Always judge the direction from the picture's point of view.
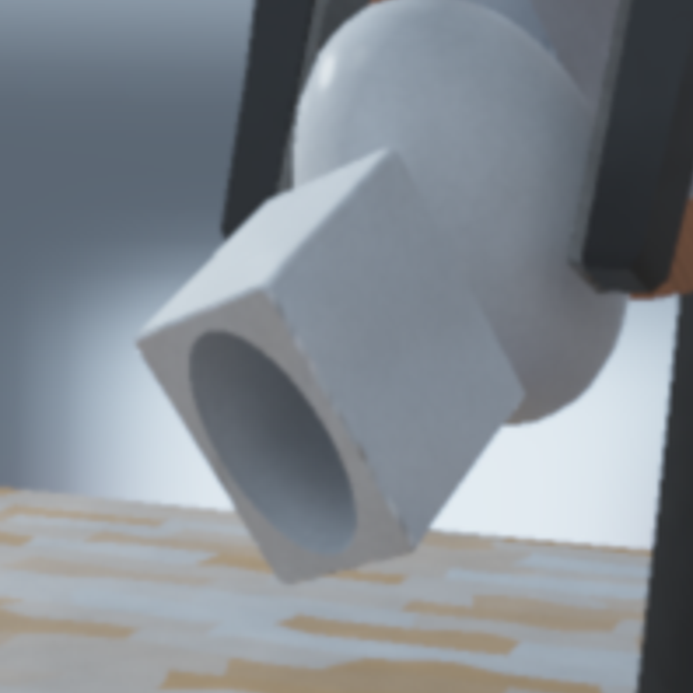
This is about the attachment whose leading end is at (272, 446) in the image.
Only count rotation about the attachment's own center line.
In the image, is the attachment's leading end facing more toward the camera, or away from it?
toward
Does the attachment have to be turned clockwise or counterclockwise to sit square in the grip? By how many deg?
23 degrees clockwise
